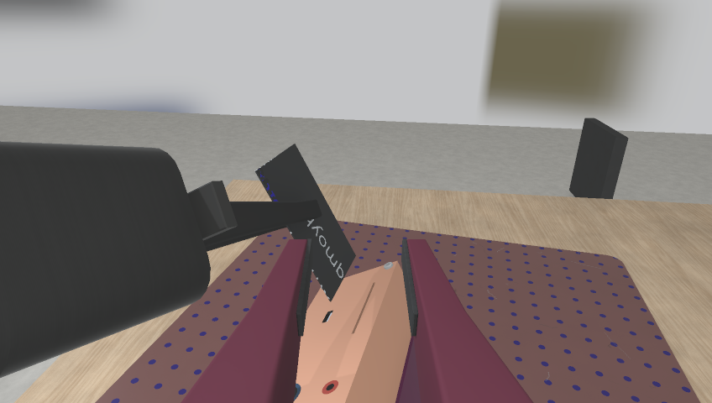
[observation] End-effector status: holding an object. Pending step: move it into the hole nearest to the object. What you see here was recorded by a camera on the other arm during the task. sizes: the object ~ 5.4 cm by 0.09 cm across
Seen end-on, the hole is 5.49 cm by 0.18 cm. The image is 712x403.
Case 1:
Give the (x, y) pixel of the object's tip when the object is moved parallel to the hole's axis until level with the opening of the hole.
(359, 305)
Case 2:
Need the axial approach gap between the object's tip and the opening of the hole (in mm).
21.8 mm
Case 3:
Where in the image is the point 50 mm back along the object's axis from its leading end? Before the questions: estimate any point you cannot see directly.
(306, 208)
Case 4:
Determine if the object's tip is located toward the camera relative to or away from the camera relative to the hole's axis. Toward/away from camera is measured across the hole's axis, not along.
Away
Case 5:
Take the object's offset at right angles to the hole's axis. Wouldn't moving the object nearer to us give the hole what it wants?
Yes
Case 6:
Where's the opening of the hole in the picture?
(364, 305)
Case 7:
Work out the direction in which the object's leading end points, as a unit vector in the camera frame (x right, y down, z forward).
[0.45, 0.86, 0.23]
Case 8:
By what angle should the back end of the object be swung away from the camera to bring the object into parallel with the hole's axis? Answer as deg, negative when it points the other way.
0
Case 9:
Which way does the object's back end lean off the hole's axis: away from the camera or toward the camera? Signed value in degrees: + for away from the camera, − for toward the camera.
0
